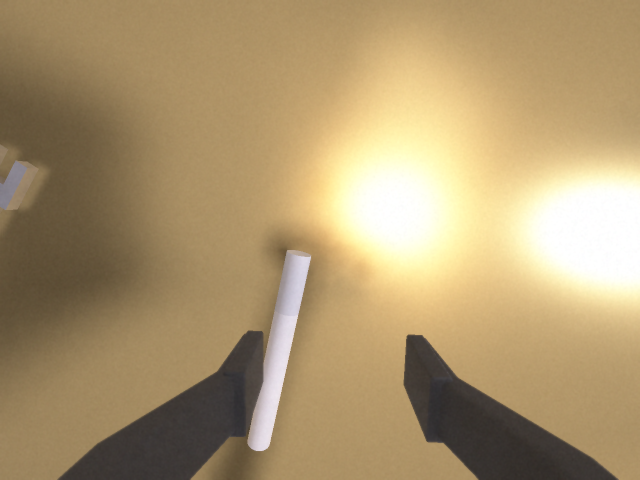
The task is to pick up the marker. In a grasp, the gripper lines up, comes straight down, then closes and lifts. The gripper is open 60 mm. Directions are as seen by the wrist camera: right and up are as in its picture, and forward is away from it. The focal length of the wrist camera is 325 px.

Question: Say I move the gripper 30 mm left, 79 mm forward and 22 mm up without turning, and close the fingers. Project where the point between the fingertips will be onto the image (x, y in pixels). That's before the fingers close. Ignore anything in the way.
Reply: (284, 283)

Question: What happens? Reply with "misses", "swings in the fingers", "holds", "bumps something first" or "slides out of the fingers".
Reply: holds
